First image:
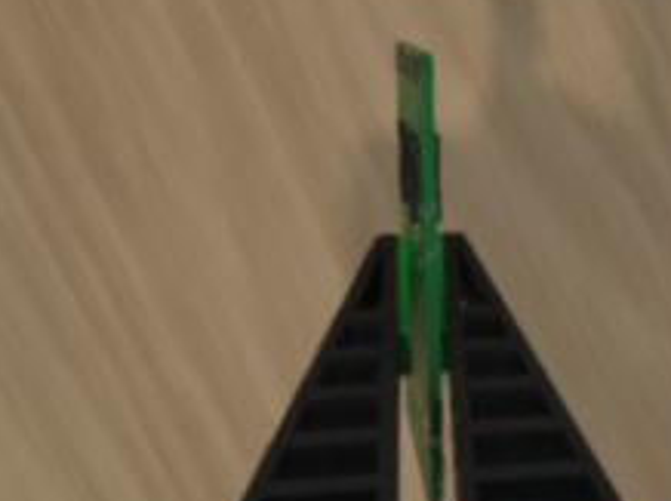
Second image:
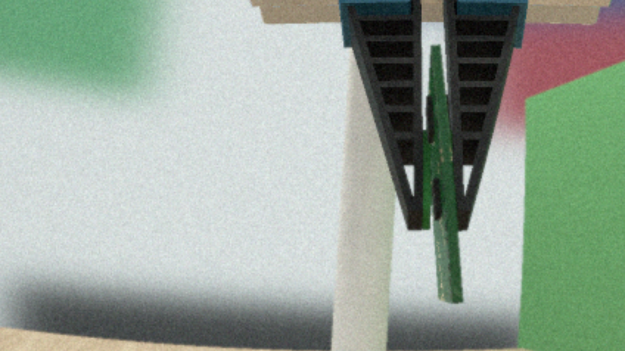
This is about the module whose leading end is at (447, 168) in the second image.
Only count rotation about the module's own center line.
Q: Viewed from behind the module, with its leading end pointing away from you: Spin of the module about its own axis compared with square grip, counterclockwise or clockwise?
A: Clockwise

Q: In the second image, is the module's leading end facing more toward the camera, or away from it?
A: Toward
